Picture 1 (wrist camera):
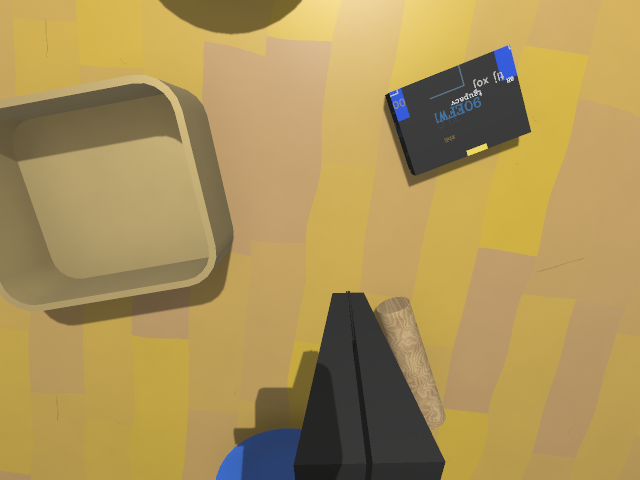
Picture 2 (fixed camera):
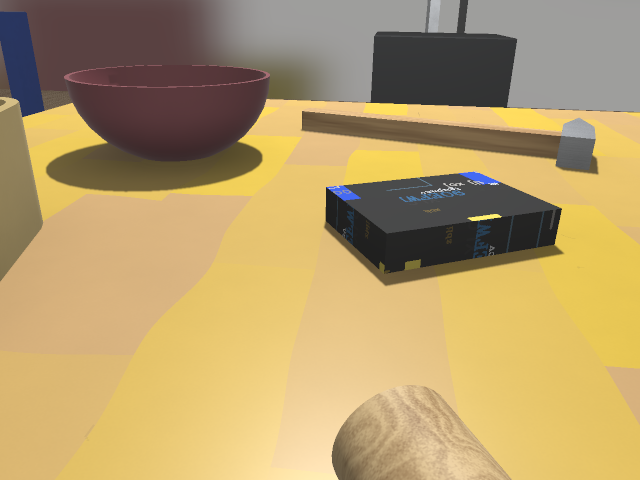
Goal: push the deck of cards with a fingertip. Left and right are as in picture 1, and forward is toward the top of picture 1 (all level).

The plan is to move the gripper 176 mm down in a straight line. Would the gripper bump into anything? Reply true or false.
false
